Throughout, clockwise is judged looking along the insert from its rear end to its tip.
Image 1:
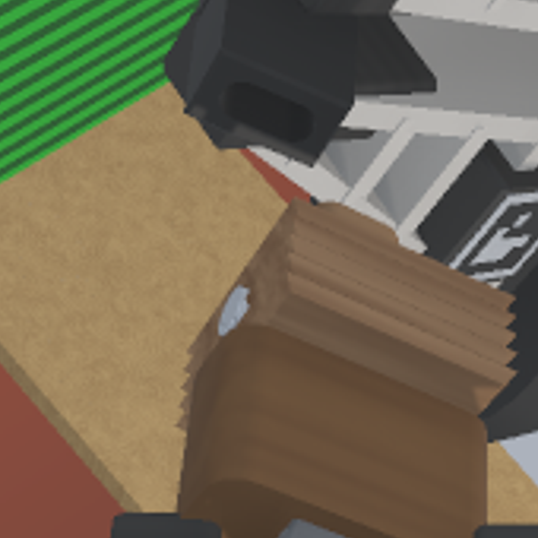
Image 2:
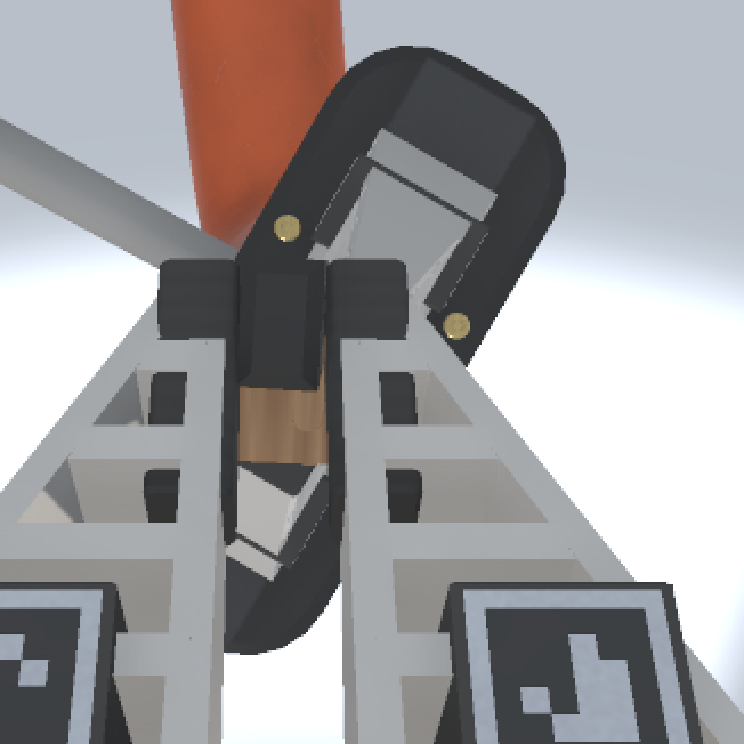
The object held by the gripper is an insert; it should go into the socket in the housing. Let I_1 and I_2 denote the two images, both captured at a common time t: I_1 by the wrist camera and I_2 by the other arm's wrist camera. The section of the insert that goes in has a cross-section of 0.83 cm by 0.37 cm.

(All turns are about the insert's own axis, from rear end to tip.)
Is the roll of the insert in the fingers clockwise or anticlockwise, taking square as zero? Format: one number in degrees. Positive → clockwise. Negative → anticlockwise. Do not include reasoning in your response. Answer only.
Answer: 28
